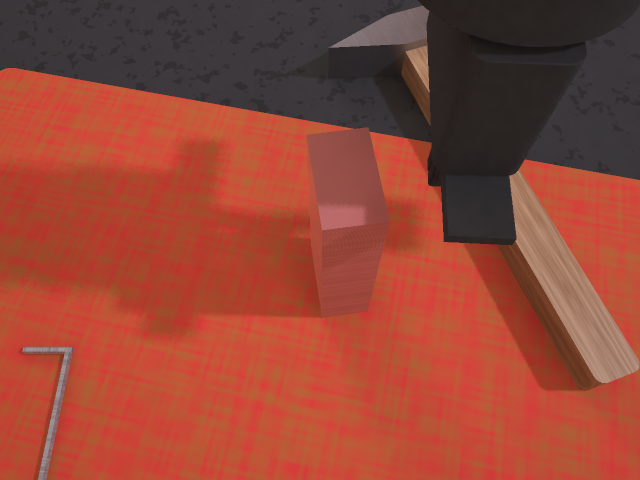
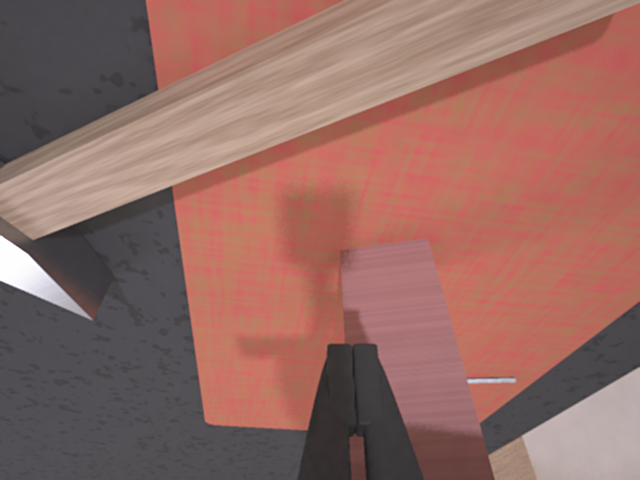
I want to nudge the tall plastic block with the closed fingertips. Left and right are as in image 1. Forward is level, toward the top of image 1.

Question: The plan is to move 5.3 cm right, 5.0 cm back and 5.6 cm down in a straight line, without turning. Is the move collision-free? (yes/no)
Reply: yes
